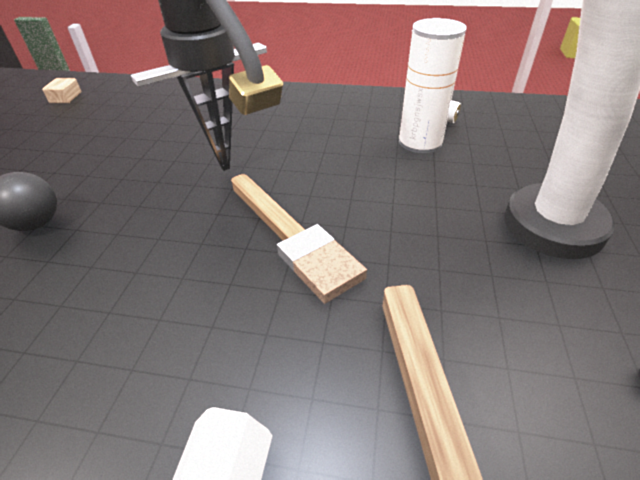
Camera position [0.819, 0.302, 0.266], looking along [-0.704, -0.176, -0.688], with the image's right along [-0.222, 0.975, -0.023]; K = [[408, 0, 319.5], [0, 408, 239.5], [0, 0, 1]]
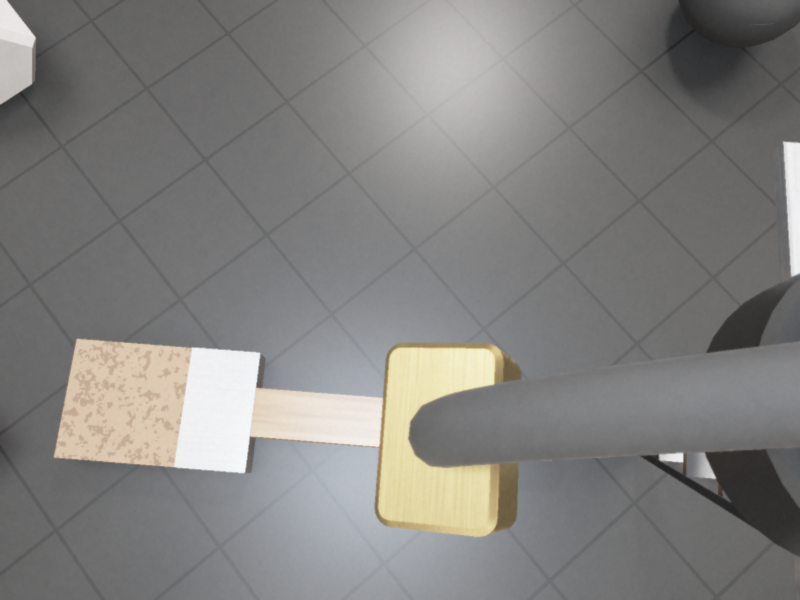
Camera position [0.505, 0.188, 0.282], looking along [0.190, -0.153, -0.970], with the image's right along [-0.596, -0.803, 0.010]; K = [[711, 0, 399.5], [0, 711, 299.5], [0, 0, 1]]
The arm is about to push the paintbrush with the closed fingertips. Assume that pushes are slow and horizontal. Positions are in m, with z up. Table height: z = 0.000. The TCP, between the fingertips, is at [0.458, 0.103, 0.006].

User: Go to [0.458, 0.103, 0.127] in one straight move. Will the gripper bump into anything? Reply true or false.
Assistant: false
